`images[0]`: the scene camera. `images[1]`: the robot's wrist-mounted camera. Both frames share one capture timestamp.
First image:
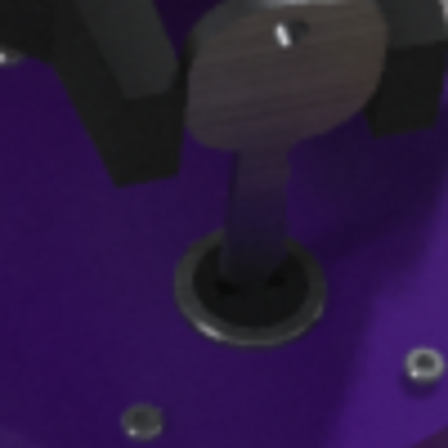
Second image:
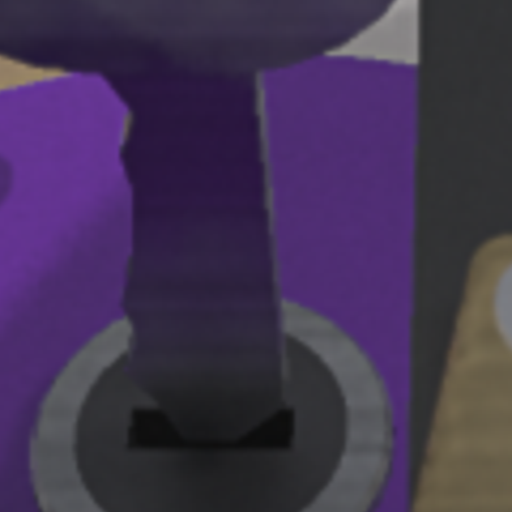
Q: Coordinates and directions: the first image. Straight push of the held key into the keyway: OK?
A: Yes. It's lined up and straight, so push it straight in.
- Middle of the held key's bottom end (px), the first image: (251,283)
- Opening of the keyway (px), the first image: (250,282)
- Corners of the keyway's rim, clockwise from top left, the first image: (213,281), (280,267), (287,284), (220,297)
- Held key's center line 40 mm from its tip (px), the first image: (282,55)
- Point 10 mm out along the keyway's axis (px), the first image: (258,229)
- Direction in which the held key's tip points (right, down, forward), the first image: [0.02, 0.58, 0.82]
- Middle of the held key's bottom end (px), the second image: (211,424)
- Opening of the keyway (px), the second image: (211,428)
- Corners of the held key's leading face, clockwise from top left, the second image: (190,406), (236,406), (233,442), (186,442)
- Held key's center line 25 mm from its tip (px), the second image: (169,79)
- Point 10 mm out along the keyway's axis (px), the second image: (195,301)
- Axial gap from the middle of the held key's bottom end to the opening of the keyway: 0.2 mm
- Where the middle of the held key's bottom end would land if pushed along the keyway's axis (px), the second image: (211,426)
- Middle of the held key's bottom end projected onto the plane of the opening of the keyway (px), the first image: (250,283)
